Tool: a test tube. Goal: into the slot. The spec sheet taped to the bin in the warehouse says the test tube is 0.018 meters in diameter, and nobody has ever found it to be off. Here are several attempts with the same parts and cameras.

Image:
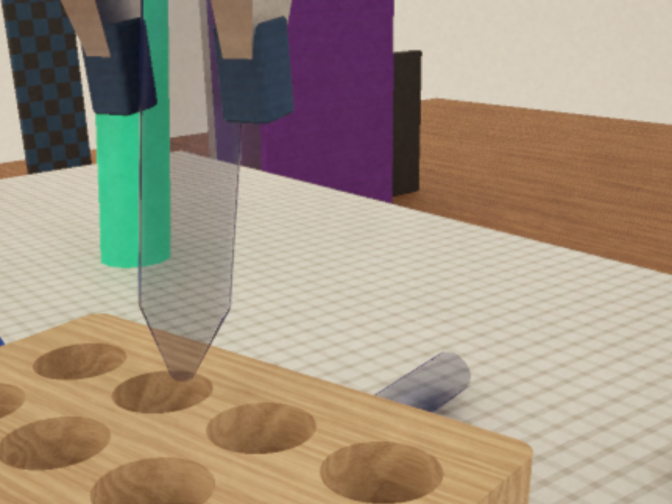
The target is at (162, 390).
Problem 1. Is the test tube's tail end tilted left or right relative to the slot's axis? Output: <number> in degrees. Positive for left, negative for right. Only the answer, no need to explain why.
-6

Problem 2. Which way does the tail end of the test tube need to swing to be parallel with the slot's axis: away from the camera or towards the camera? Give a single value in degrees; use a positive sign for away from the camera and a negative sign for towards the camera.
6

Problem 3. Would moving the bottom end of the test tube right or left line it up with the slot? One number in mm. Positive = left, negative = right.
4.3
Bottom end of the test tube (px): (182, 376)

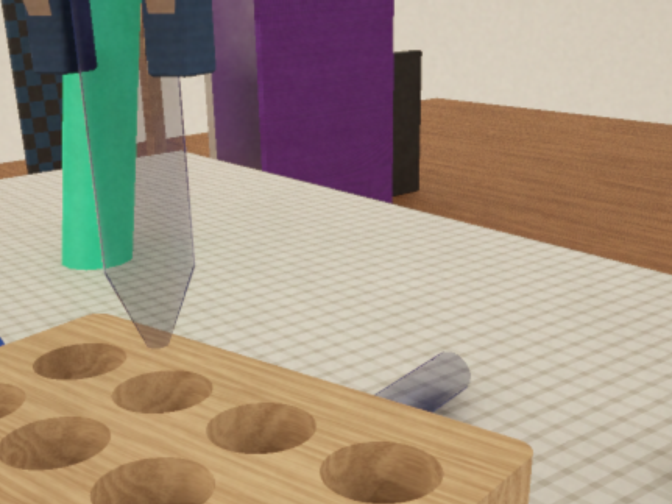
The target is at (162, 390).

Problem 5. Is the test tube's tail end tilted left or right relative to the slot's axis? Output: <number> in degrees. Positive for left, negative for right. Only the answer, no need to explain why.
0

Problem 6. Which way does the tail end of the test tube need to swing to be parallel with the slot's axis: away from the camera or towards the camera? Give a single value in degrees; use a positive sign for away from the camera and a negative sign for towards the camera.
0

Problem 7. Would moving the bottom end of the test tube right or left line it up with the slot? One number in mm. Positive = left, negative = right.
0.0
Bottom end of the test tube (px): (157, 344)

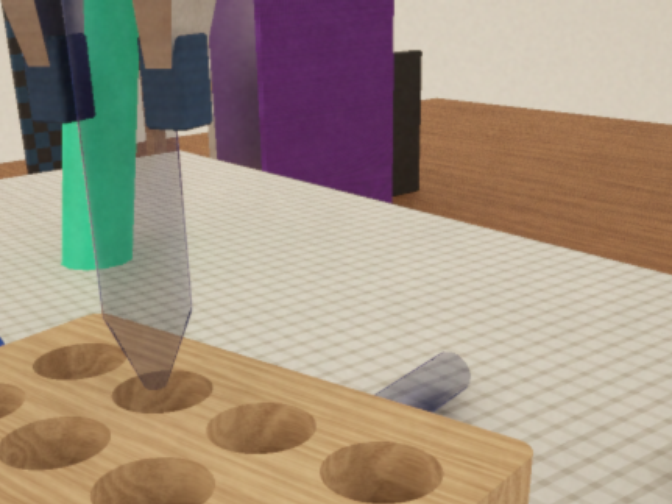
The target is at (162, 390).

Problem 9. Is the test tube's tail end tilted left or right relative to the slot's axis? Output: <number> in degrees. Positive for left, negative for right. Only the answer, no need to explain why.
0

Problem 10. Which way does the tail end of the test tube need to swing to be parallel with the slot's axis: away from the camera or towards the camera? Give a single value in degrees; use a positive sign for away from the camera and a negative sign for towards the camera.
0

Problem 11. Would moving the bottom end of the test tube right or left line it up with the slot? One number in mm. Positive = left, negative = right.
-1.3
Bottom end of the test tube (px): (155, 385)

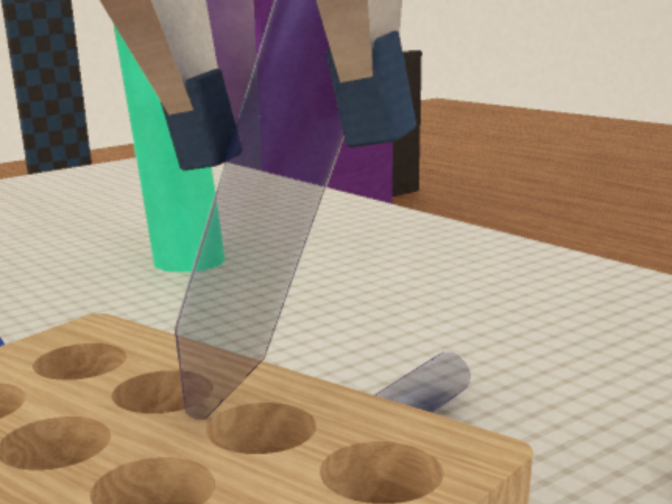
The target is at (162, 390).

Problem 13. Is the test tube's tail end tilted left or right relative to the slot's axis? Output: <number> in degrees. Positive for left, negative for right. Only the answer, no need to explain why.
-20

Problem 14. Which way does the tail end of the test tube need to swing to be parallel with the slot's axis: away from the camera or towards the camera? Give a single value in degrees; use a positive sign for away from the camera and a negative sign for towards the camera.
4

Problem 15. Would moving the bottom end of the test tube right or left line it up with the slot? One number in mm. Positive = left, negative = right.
6.3
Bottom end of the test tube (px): (196, 413)

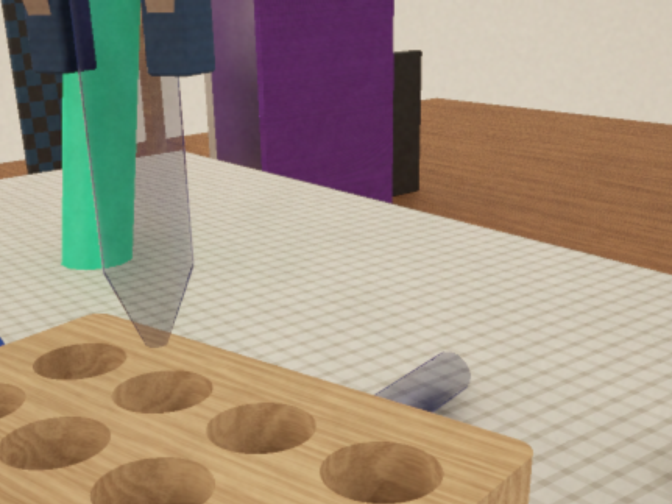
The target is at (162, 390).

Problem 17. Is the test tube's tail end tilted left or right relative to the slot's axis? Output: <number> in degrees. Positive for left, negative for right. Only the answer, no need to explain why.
0

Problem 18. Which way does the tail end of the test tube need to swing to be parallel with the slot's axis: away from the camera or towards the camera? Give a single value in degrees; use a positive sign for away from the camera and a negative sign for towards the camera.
0

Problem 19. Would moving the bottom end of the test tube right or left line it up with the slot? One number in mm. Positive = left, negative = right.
-0.3
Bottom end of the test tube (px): (156, 343)

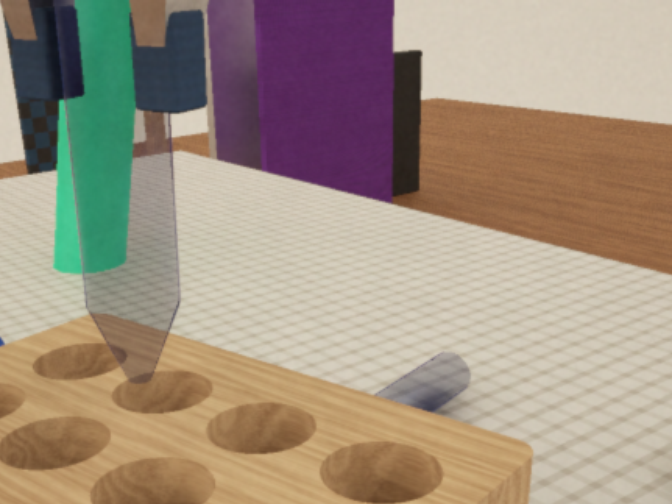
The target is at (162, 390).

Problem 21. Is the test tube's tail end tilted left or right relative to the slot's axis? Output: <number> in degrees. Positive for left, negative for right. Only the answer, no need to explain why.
-2

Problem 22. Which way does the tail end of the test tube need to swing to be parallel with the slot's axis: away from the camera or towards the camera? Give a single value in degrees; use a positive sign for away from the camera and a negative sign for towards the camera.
1

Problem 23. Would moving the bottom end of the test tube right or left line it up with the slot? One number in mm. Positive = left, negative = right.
-4.3
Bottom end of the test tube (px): (139, 378)
